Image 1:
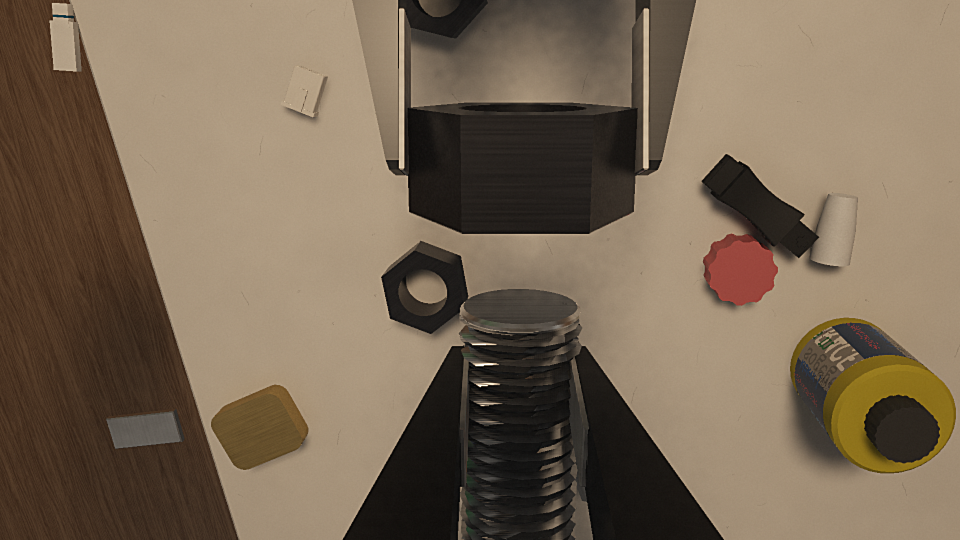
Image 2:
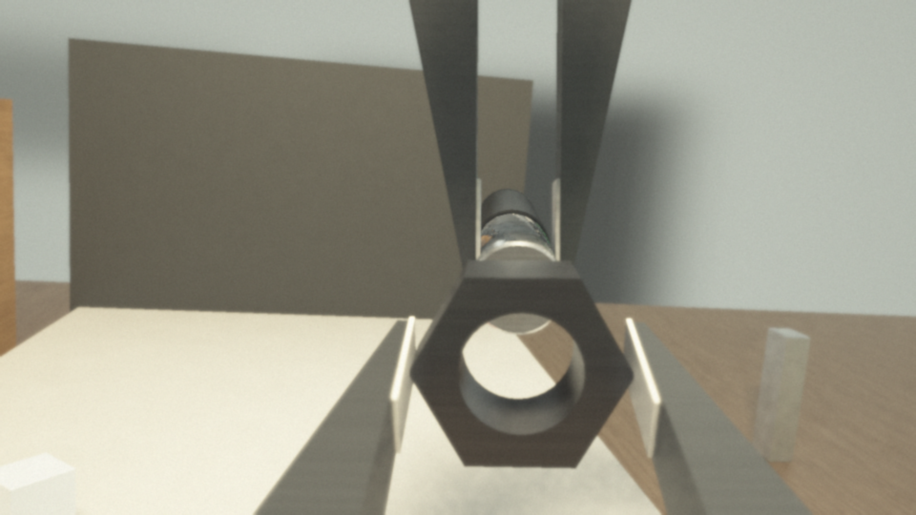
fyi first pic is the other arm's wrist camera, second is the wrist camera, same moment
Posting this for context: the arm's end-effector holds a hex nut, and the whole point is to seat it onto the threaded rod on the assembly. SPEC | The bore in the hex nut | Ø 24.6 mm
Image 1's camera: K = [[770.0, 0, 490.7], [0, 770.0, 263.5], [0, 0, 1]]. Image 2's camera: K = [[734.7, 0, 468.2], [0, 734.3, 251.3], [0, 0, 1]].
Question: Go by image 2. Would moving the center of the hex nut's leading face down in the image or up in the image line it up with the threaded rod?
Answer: up

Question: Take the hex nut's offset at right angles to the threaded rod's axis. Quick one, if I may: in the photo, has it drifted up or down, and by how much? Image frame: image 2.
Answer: Down, 9.3 mm

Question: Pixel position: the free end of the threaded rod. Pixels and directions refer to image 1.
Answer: [520, 305]

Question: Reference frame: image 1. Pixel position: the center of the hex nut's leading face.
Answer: [521, 213]

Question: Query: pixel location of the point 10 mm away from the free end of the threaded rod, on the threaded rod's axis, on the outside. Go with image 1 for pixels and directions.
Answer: [520, 254]

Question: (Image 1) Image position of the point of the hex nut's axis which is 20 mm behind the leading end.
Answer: [522, 110]

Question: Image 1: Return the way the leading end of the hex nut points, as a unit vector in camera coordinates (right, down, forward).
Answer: [0.00, 0.97, 0.26]

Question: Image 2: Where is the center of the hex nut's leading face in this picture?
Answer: [517, 345]

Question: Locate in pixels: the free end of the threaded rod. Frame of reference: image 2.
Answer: [517, 289]

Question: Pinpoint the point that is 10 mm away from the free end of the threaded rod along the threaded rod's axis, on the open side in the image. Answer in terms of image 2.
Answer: [519, 298]

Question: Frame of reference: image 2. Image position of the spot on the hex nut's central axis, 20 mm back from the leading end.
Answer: [521, 374]

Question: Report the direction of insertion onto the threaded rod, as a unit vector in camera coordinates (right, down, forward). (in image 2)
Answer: [0.03, -0.15, 0.99]

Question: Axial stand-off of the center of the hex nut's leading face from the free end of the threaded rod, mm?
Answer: 16.1 mm

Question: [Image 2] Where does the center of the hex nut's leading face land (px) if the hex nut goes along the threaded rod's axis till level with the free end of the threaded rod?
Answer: [515, 326]

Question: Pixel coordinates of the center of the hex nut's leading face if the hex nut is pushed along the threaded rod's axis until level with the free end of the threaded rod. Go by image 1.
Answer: [520, 291]
